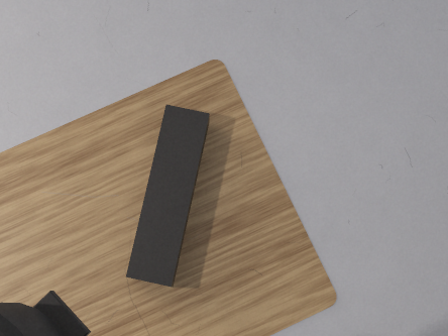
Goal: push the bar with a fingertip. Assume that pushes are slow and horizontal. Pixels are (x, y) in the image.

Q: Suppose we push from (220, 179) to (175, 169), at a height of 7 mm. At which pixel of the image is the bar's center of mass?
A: (169, 196)

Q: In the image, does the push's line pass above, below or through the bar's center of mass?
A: Above it

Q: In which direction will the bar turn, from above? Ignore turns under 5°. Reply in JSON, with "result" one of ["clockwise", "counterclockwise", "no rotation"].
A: {"result": "counterclockwise"}
